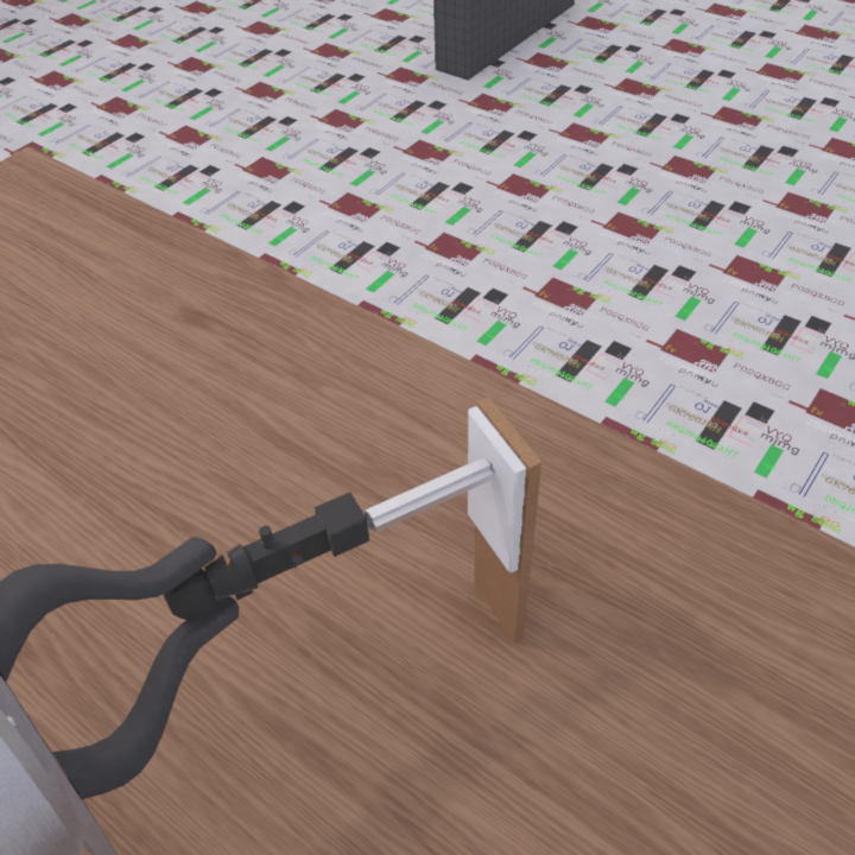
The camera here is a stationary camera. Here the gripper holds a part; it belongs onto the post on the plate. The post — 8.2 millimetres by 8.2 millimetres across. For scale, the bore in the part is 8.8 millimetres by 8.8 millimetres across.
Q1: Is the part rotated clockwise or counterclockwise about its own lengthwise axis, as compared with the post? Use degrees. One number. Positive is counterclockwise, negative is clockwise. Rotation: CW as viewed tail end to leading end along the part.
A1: 0
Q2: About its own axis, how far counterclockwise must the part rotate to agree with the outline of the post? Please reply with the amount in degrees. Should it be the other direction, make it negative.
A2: 0
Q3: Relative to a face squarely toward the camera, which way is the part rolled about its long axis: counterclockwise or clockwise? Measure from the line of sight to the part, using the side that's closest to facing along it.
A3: counterclockwise
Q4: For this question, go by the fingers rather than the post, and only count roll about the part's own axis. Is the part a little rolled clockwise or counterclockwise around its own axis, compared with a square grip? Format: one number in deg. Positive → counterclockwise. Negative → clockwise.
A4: -19
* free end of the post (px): (366, 523)
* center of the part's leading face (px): (360, 516)
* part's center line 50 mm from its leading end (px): (224, 577)
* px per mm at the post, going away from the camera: 0.5
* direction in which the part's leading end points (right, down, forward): [0.88, -0.38, 0.28]
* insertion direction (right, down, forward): [0.88, -0.38, 0.28]
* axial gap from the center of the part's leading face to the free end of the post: 0.9 mm
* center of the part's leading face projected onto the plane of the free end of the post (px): (362, 515)
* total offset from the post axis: 3.2 mm
